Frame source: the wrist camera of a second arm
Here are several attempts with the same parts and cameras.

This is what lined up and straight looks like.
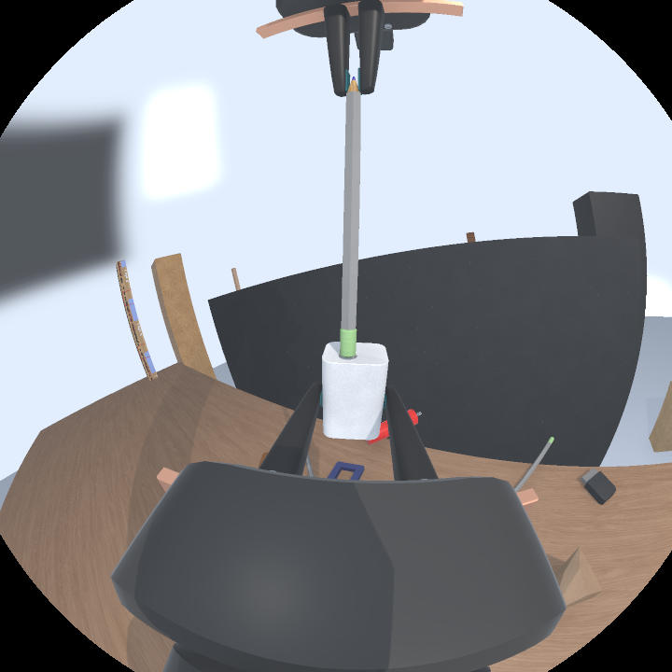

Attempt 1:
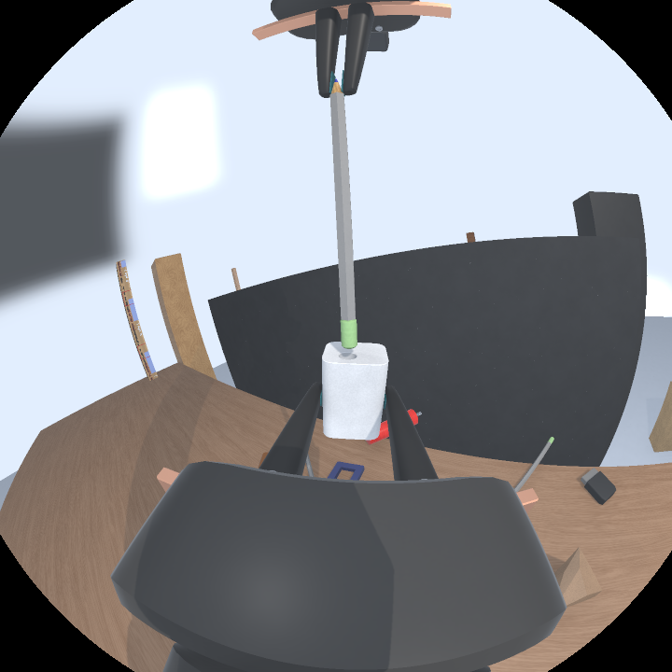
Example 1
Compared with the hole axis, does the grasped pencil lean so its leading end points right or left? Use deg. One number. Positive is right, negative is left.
3.9
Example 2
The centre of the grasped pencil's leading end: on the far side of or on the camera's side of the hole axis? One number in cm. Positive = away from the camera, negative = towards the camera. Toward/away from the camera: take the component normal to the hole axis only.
0.17
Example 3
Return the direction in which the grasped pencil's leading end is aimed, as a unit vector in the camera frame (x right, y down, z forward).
[0.05, 0.95, 0.31]

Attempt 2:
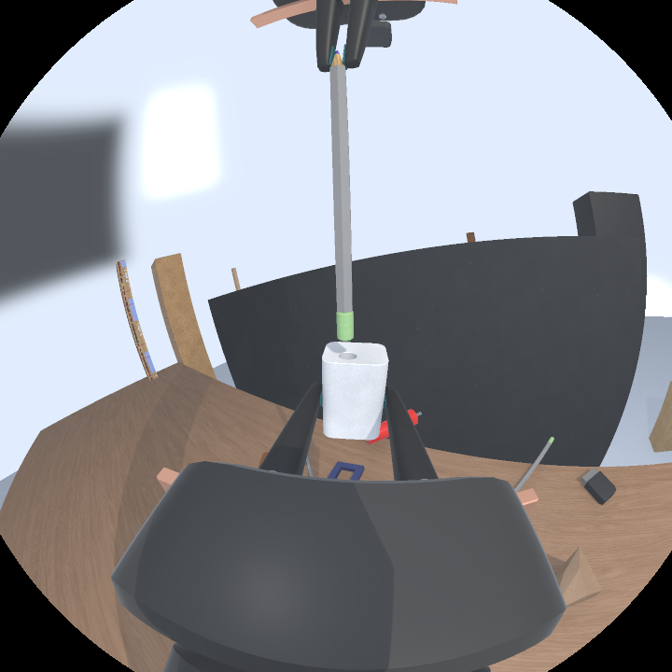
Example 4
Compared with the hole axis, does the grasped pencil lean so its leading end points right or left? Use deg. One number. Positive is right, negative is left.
2.5
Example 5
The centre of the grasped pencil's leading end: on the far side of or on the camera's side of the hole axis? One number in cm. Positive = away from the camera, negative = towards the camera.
-0.12
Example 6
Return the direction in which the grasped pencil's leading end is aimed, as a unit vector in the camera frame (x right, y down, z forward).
[0.03, 0.91, 0.42]

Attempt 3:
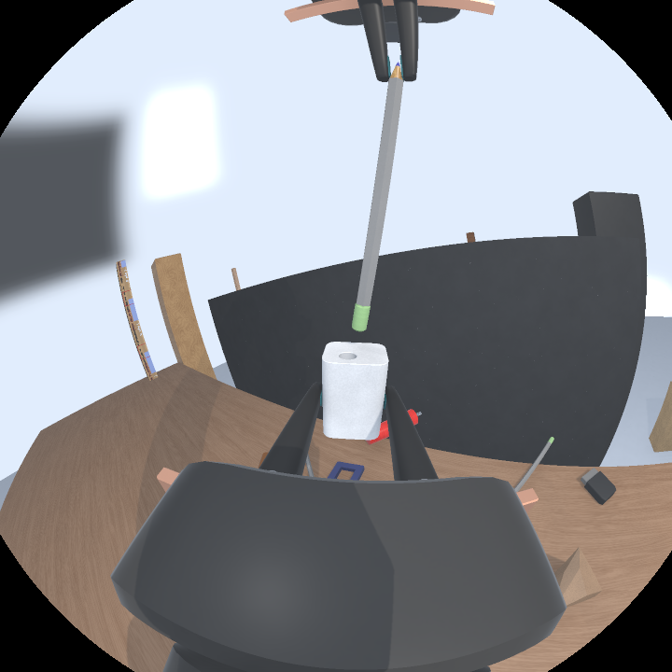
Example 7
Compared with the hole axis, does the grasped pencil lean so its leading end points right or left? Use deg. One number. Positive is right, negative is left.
-6.5
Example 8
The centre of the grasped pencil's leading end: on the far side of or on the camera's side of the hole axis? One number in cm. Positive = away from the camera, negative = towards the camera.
1.20
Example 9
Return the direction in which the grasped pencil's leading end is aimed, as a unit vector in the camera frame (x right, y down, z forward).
[-0.12, 0.88, 0.46]
